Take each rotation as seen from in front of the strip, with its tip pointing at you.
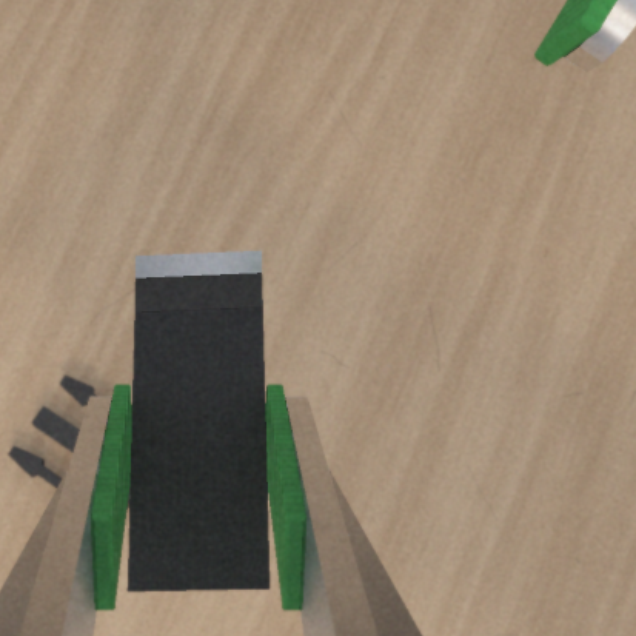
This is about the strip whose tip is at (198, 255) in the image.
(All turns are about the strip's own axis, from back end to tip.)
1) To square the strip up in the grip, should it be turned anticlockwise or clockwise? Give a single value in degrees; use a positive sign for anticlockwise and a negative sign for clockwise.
5
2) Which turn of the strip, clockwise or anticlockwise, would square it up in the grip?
Anticlockwise
